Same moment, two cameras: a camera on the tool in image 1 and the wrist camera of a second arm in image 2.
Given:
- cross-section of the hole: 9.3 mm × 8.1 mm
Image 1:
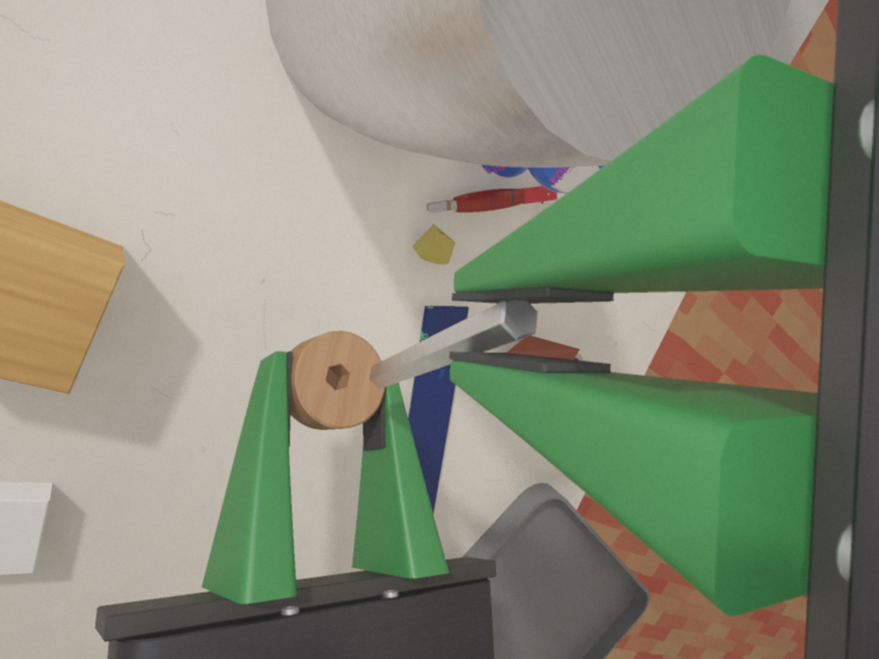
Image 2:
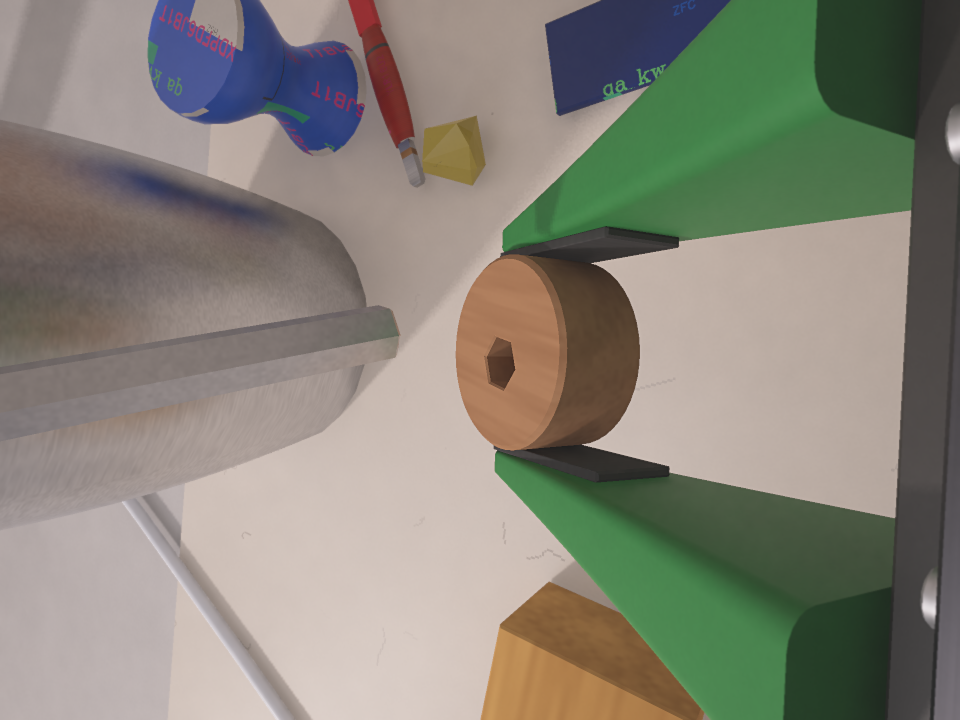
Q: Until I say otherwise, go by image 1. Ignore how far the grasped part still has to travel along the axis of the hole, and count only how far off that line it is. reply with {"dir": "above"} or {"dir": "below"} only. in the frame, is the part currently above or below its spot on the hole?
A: {"dir": "below"}
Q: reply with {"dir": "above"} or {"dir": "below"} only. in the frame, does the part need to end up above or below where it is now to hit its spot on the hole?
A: {"dir": "above"}
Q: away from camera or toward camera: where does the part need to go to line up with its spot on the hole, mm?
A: toward camera, 4 mm
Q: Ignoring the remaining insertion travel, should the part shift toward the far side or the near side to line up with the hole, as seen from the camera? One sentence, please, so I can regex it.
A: It should shift toward the near side.
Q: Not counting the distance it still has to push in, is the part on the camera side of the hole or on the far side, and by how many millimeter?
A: On the far side, 4 mm.
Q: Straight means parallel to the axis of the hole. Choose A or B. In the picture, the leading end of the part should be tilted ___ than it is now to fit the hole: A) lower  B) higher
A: B
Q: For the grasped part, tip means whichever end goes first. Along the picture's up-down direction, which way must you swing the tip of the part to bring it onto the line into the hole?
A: Upward
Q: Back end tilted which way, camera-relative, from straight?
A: Toward the camera.
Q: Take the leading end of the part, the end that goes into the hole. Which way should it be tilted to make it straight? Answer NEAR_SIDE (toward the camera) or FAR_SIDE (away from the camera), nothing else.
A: NEAR_SIDE
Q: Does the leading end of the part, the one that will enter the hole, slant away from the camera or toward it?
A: away
